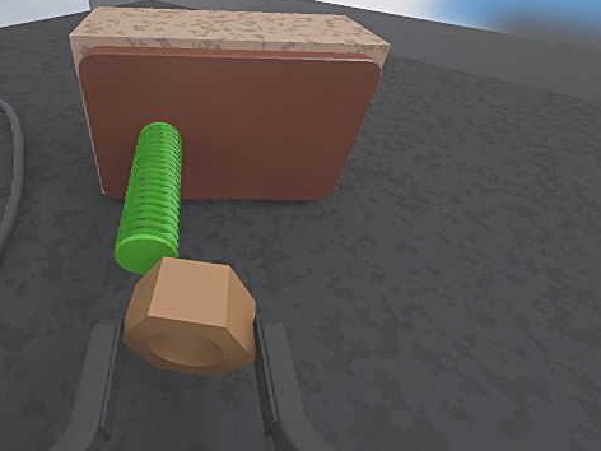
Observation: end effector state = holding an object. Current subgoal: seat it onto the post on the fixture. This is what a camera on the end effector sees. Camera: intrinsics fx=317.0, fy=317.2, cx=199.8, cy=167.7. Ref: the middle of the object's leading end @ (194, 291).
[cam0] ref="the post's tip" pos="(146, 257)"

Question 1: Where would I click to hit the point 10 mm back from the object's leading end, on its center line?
(188, 332)

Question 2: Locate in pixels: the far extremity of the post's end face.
(146, 274)

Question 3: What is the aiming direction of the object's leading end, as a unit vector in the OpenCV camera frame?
[0.13, -0.62, 0.78]

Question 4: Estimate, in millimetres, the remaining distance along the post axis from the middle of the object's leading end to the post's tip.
5 mm

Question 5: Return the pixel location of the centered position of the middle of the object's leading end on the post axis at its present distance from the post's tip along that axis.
(144, 274)

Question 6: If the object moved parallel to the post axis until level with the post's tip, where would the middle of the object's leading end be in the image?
(194, 274)

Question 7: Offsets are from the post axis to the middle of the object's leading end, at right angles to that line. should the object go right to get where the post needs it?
no

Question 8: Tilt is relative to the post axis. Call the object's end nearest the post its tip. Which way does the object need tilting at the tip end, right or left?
Left

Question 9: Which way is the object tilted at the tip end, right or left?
Right

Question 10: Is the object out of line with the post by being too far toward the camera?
No

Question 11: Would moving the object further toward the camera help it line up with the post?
Yes
